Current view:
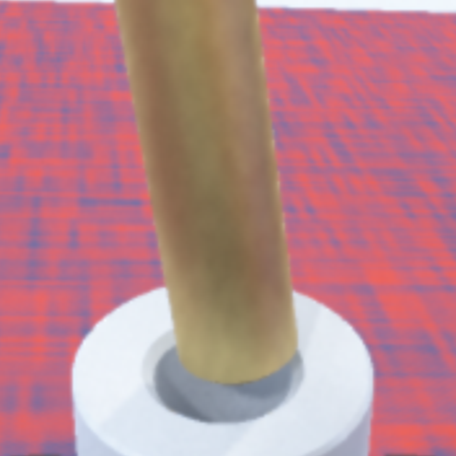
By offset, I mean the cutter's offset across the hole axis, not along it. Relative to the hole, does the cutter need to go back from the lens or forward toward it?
Forward toward the lens, 1 mm.

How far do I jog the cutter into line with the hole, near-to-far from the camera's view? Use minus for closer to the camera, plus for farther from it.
-1 mm

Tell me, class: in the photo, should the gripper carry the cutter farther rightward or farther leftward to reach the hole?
It should carry it farther leftward.

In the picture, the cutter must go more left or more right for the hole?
More left

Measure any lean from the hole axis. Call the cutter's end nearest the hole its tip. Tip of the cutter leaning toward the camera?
Yes

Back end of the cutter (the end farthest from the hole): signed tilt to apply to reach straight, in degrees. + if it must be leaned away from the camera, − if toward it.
-2°

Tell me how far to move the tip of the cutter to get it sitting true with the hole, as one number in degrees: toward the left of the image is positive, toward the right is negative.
7°
